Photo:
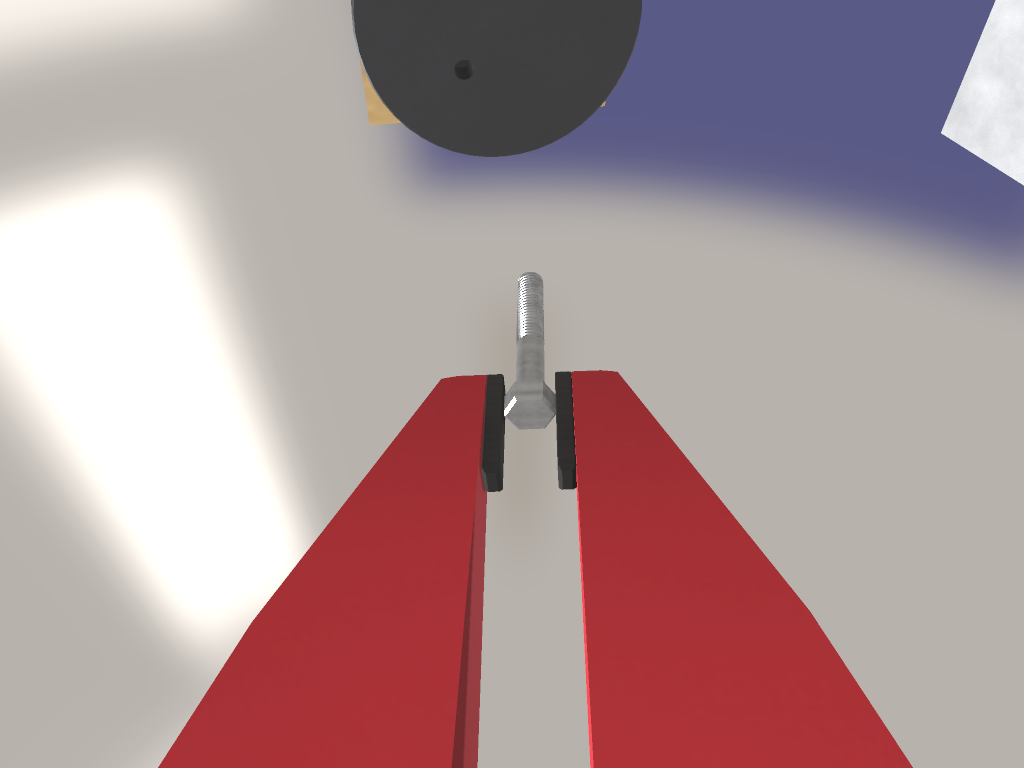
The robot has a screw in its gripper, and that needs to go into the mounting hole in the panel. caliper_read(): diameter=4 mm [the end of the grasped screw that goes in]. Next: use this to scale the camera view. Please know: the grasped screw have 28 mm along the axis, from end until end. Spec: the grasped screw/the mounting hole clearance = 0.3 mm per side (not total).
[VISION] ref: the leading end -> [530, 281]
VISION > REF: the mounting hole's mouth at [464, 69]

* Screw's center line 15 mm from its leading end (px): [530, 347]
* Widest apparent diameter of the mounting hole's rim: 20 px
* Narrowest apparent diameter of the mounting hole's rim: 20 px
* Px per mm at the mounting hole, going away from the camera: 4.3
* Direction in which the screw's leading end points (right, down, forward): [0.01, -0.70, 0.71]

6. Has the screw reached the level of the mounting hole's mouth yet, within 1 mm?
No
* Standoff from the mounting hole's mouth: 81.3 mm
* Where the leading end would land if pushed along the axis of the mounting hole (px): [465, 69]
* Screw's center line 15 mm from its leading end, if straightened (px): [550, 345]

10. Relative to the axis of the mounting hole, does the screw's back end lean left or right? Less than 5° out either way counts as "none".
Left
